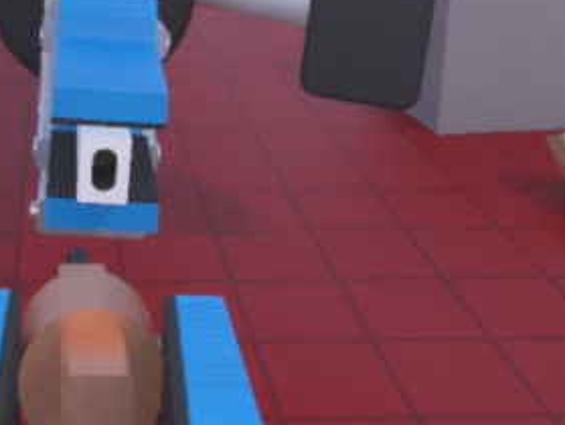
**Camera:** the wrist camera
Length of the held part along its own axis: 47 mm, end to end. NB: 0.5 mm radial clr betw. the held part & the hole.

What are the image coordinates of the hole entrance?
(104, 170)

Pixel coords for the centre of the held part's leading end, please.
(77, 270)

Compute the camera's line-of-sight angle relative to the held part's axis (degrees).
20°

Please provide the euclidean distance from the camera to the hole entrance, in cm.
17.2 cm

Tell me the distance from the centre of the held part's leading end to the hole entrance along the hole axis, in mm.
24 mm

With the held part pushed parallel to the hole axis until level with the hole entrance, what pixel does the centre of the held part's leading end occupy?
(76, 204)

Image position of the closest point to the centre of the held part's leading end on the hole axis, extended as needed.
(109, 230)

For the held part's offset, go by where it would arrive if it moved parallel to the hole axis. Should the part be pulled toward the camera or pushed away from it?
pulled

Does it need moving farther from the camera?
No.

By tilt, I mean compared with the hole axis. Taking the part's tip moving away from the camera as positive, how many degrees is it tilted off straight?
7°

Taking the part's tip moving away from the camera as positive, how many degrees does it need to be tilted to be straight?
-7°

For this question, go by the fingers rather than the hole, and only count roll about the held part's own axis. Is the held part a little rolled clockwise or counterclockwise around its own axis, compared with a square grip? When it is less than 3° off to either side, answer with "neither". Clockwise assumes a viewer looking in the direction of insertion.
neither

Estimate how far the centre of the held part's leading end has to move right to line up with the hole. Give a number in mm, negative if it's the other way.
5

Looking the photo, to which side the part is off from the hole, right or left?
Left

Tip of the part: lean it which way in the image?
Right

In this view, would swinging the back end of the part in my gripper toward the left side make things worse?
No
